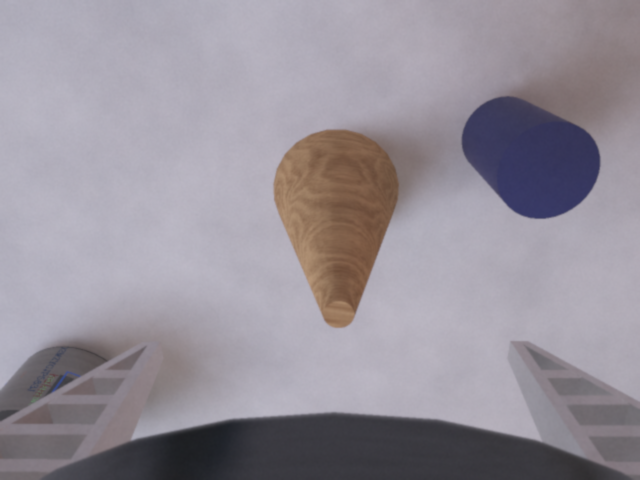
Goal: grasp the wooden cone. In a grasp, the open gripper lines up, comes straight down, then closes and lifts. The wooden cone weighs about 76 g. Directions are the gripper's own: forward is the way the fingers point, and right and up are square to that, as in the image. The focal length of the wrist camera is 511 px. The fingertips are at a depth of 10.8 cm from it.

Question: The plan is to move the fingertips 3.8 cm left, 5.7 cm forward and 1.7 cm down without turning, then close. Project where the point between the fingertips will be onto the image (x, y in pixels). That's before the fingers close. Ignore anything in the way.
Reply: [218, 286]

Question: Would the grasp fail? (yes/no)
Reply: yes
